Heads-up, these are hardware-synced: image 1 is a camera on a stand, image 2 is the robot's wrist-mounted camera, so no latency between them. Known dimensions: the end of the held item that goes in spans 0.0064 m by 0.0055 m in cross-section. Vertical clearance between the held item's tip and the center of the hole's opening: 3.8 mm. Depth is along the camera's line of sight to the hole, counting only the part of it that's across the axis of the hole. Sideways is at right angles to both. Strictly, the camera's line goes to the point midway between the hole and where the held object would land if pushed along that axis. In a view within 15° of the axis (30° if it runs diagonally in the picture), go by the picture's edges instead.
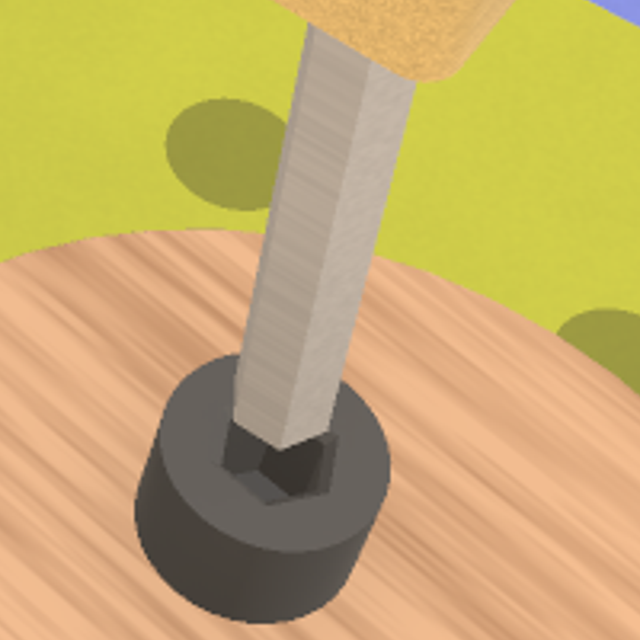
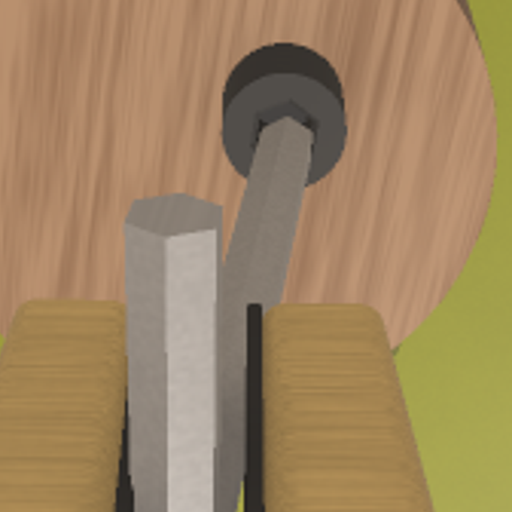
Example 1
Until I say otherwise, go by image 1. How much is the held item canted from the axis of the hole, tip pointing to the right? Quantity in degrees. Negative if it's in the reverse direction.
4
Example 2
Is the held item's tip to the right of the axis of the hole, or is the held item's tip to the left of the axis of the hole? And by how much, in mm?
left, 0.7 mm
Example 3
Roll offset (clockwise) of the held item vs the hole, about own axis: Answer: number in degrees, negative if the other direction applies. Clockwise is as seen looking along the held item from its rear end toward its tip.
-8
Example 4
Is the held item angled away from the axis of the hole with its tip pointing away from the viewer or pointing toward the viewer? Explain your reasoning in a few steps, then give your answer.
If it were straight, the held item would be seen about 36° from end-on
It's seen about 30° from end-on
Its rear end leans 36 - 30 = 6° toward the viewer, so its tip points away from the viewer
Answer: away
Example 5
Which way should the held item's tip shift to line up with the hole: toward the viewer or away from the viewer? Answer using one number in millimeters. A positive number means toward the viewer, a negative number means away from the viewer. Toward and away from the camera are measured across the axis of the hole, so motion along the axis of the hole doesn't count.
0.4
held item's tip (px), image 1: (280, 406)
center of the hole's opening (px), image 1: (275, 449)
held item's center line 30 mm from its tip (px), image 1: (345, 124)
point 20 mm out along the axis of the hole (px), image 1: (351, 257)
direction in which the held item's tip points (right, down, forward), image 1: [0.02, 0.60, 0.80]
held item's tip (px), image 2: (286, 142)
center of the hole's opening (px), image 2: (284, 133)
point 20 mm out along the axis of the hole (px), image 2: (287, 217)
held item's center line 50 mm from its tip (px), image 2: (231, 369)
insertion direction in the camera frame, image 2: [0.00, -0.62, 0.79]
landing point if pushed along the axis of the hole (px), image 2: (286, 127)
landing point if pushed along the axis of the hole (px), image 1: (267, 440)
